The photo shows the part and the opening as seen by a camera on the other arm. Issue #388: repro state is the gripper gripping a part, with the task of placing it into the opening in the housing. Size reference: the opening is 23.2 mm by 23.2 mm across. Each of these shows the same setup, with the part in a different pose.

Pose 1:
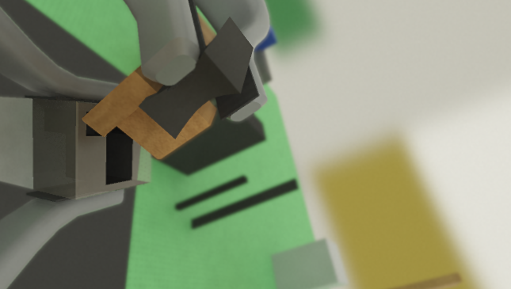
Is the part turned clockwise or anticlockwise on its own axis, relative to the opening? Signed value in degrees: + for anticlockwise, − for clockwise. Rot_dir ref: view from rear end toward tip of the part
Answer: 38
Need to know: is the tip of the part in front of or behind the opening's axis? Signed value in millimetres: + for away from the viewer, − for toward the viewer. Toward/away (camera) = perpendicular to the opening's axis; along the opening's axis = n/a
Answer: -5.2
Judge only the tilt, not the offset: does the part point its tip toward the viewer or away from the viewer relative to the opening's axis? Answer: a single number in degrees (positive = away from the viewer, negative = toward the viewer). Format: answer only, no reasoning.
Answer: 7

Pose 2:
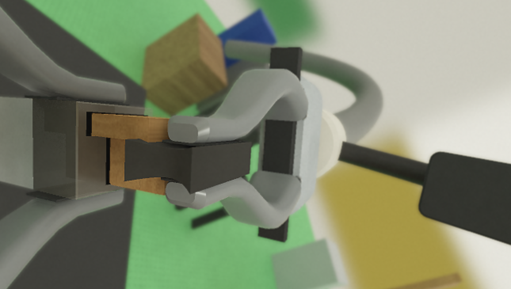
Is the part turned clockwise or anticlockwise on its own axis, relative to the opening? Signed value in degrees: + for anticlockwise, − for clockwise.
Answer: 0
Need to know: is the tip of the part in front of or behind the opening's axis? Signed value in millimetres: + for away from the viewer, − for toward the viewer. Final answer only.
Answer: 0.0
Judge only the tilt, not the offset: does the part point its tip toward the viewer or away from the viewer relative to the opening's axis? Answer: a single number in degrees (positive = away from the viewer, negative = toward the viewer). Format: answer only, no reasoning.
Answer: 0
